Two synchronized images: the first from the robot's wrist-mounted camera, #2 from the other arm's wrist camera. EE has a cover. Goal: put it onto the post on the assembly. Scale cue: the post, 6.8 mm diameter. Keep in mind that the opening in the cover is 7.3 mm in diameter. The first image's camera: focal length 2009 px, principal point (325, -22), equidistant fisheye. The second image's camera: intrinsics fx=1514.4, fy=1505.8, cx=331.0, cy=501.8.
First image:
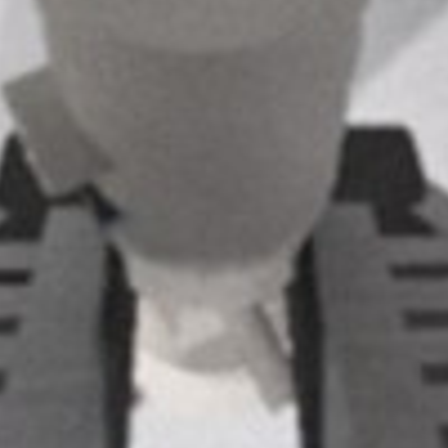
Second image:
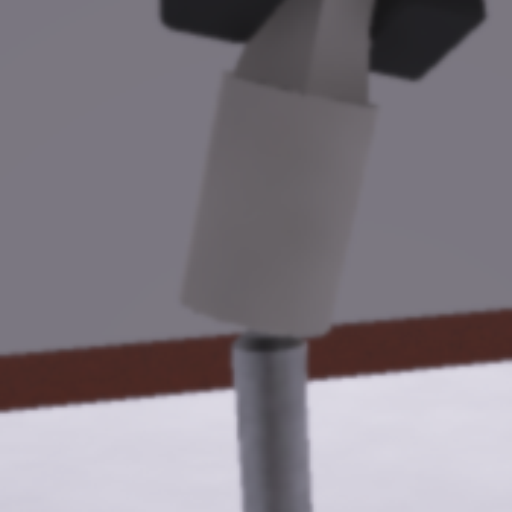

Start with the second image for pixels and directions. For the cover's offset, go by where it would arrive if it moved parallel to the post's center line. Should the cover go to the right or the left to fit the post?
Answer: It should go to the right.
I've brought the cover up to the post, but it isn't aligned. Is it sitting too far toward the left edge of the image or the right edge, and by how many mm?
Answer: The left edge, 1 mm
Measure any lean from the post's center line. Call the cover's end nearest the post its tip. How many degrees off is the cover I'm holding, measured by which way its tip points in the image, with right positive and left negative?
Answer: -15°
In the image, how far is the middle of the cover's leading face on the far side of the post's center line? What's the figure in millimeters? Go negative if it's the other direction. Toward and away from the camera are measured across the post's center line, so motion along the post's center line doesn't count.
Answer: -1
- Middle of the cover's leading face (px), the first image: (210, 327)
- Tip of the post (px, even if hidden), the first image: (185, 334)
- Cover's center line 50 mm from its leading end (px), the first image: (205, 148)
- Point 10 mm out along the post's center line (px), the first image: (215, 324)
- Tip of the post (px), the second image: (267, 332)
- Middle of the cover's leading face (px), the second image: (253, 315)
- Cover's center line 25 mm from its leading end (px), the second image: (311, 38)
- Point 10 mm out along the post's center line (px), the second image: (262, 224)
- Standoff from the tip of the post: 2 mm
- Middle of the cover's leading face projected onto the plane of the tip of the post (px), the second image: (255, 335)
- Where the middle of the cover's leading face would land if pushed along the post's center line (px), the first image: (204, 329)
